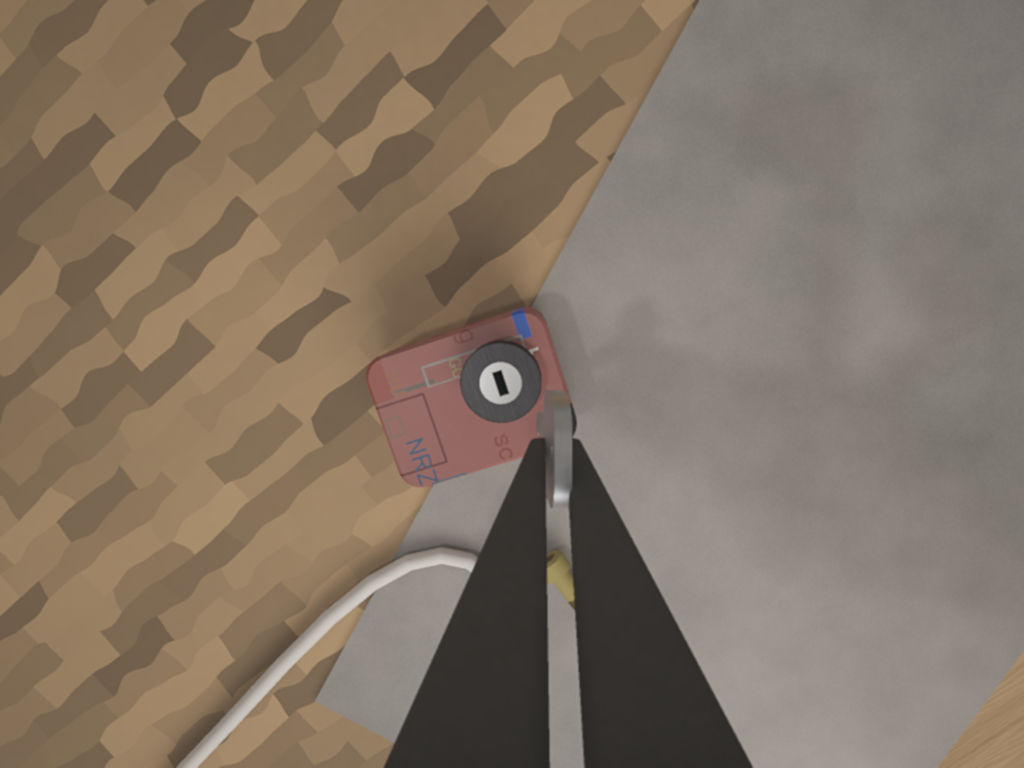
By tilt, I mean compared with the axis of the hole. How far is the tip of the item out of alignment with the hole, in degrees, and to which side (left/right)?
5 degrees, left
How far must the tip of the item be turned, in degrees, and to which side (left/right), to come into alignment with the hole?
5 degrees, right
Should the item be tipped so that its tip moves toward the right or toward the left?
Its tip should move toward the right.
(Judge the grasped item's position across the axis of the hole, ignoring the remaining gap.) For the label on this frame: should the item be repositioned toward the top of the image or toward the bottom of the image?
Top
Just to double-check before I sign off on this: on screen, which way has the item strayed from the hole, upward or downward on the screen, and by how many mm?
Downward, 8.9 mm
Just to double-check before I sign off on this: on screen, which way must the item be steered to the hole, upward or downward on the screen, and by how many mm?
Upward, 8.9 mm
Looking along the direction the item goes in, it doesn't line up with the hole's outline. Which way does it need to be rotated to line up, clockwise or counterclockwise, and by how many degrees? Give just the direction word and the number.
counterclockwise 18
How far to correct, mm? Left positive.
13.3 mm
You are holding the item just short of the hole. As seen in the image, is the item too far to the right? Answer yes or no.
Yes
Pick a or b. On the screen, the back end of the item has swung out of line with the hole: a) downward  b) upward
b
